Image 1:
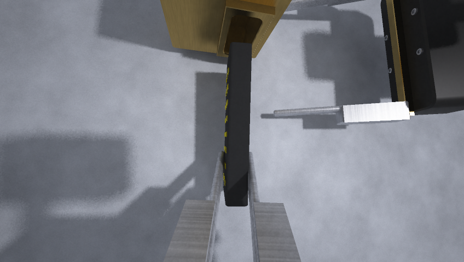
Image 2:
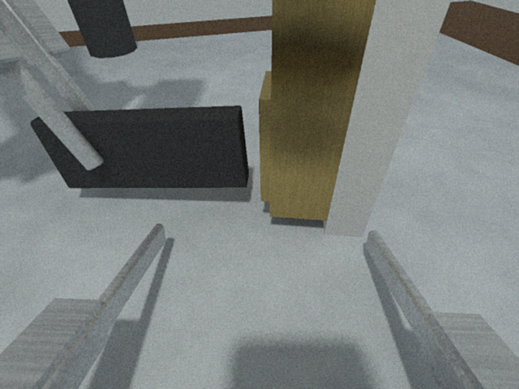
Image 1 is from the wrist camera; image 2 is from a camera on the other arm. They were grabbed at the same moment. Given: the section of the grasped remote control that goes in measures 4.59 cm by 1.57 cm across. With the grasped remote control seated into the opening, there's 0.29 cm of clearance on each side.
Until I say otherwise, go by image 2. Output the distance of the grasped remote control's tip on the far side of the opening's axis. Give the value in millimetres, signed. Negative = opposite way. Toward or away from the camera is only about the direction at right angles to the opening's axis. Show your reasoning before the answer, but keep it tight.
Image 2: tip at [244, 148], opening at [262, 140]
Image 1: tip at [237, 56], opening at [240, 39]
Let g be the gap along the axis, d the offset away from image 2's camera, and s the offset downward in image 2
s ≈ 5.2 mm
In image 2 it looks 10.3 mm out along the axis: 1.0 g - 0.09 d = 10.3
In image 1 it looks -1.3 mm across the axis (right is positive): -0.92 d + 0.4 s = -1.3
Solving: g = 10.6 mm, d = 3.7 mm
Answer: 3.7
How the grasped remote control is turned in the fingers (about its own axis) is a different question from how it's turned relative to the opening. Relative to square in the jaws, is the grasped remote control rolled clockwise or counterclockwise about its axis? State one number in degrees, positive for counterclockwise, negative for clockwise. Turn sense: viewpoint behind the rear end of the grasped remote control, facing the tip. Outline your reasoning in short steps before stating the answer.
Across its tip, its midline runs from [239, 110] to [247, 180]
Square in the fingers, that would run from [240, 109] to [247, 182]
So it's rolled about 6° clockwise
Answer: -6
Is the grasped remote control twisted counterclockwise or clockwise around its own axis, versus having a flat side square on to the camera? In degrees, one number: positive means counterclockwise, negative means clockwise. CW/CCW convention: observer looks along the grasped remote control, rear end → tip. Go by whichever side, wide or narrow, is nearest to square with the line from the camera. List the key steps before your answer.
Across its tip, its midline runs from [239, 110] to [247, 180]
Square to the camera, that would run from [243, 107] to [245, 187]
So it's rolled about 30° clockwise
Answer: -30
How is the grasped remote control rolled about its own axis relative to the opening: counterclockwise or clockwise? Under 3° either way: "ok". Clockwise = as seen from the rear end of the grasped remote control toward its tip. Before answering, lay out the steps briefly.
Across its tip, its midline runs from [239, 110] to [247, 180]
Matched to the opening, that would run from [239, 112] to [248, 178]
So it's rolled about 5° counterclockwise
Answer: counterclockwise
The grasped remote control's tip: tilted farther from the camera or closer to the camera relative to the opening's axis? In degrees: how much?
0°
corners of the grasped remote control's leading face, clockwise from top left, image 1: [231, 41], [251, 43], [242, 67], [227, 66]
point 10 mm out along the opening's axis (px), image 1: [239, 51]
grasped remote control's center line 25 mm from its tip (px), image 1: [236, 86]
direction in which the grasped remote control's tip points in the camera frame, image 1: [0.03, -1.00, 0.03]
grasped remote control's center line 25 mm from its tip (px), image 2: [201, 149]
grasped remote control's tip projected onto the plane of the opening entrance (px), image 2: [263, 149]
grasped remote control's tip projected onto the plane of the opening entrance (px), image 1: [238, 44]
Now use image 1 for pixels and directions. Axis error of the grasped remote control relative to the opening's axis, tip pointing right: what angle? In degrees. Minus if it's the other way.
-1
